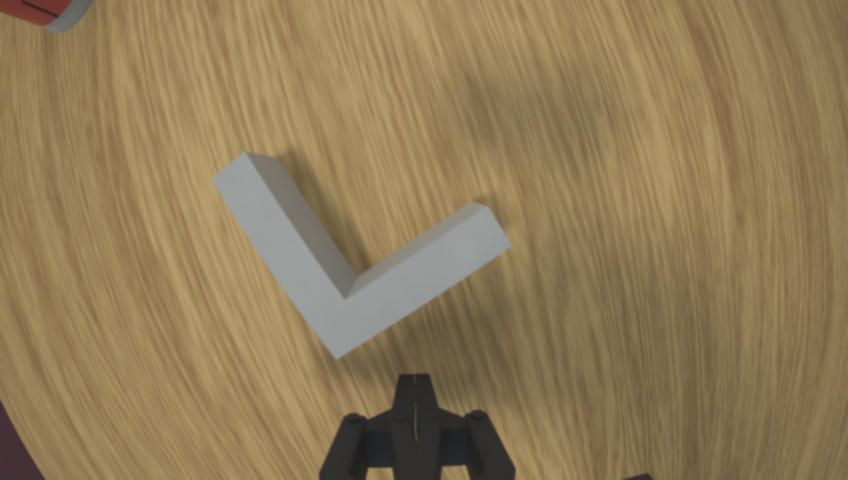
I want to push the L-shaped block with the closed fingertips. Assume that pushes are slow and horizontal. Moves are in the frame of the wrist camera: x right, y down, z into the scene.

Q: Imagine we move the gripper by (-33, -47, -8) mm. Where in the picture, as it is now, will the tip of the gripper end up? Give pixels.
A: (329, 279)

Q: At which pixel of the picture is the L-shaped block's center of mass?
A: (353, 255)

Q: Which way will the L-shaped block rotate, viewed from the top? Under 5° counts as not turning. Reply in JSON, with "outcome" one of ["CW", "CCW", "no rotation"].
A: {"outcome": "CW"}

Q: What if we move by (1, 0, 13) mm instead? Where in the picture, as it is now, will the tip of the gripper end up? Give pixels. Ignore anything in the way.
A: (418, 380)
